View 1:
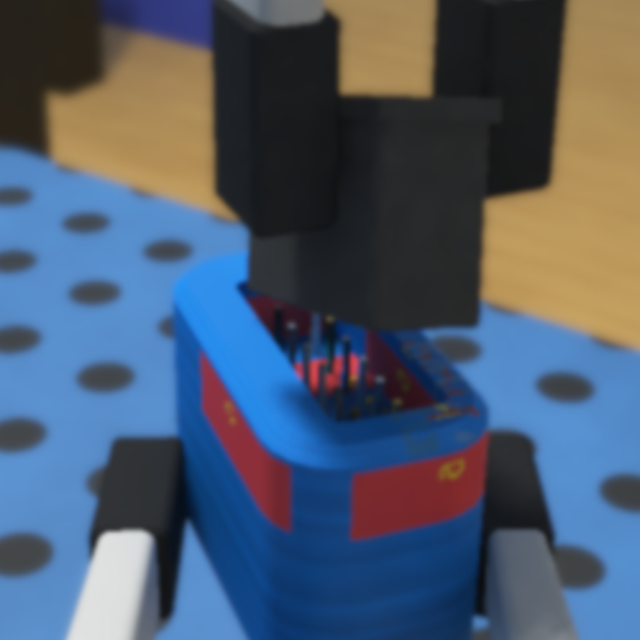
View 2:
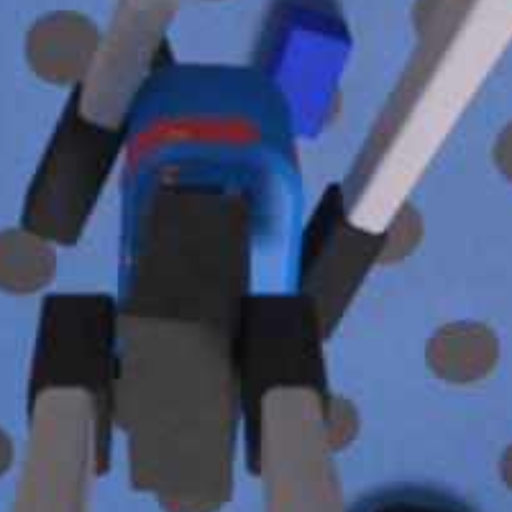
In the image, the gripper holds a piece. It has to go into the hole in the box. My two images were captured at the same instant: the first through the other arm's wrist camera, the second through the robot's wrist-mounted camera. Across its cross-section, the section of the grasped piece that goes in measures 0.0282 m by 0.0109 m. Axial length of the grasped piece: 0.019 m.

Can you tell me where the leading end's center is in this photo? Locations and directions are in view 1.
[354, 307]
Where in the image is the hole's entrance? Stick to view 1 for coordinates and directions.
[334, 338]
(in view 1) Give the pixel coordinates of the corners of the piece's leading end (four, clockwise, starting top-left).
[243, 290], [342, 288], [484, 328], [369, 332]
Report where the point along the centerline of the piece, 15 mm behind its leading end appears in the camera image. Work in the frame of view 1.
[360, 144]
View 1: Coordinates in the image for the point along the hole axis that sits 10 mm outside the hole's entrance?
[336, 245]
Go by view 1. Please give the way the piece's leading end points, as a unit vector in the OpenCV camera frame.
[-0.03, 0.99, 0.10]
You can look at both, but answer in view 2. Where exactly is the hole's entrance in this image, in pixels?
[198, 293]
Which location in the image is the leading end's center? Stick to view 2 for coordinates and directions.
[204, 279]
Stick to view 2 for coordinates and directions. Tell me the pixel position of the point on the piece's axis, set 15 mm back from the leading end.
[183, 381]
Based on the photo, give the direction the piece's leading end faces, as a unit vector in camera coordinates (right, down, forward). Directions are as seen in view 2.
[0.16, -0.66, 0.74]
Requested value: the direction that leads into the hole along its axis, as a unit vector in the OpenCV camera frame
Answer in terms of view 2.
[0.00, -0.39, 0.92]
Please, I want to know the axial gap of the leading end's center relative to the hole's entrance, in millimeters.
6 mm
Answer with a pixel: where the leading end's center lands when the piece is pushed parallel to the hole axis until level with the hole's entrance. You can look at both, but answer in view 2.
[203, 254]
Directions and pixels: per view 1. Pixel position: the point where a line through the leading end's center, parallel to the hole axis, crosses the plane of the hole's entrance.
[353, 365]
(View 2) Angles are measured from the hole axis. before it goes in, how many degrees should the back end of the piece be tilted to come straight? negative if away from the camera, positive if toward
+18°
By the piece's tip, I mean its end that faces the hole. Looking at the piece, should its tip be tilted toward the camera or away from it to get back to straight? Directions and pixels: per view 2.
away
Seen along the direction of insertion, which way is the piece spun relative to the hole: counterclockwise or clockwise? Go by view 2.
It's spun counterclockwise.
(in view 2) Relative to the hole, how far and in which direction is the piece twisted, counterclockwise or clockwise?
It's twisted 3° counterclockwise.
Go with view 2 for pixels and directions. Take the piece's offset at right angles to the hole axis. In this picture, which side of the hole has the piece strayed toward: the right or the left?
It has strayed toward the right.
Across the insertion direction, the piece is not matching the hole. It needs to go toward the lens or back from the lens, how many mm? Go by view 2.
Back from the lens, 5 mm.
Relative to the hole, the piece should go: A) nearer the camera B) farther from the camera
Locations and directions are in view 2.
B
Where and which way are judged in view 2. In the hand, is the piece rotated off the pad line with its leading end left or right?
right
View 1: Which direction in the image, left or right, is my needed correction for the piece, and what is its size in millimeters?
Left, 2 mm
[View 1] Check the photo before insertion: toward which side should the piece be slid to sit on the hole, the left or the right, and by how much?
The left, 2 mm
